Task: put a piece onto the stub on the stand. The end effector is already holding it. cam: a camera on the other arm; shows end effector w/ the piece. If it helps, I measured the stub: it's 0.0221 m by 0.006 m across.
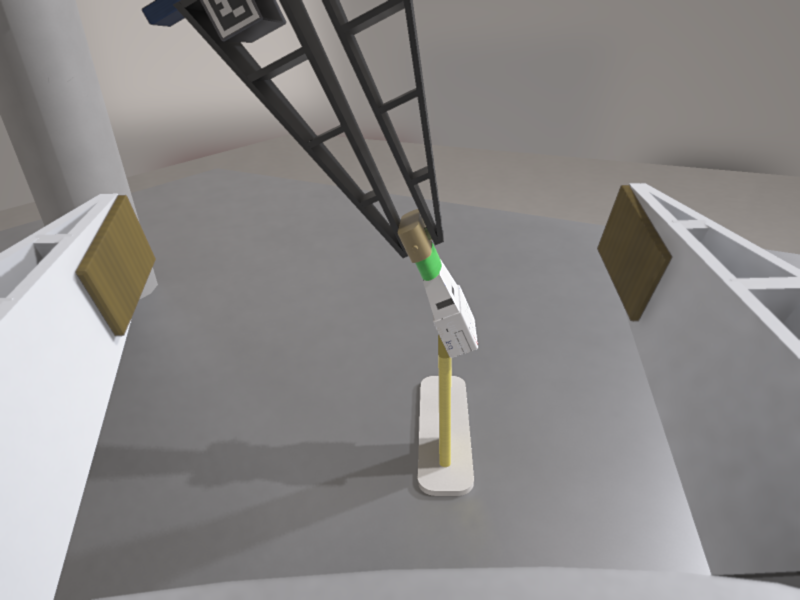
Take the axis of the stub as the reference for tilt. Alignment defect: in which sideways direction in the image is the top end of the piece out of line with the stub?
Left

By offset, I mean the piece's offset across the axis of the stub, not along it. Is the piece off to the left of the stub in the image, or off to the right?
It's off to the right.

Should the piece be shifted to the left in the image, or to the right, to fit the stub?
It should be shifted to the left.

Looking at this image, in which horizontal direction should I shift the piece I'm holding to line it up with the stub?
To the left.

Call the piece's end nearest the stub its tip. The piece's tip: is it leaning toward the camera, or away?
toward

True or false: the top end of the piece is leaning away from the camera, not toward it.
True

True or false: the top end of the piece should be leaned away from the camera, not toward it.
False
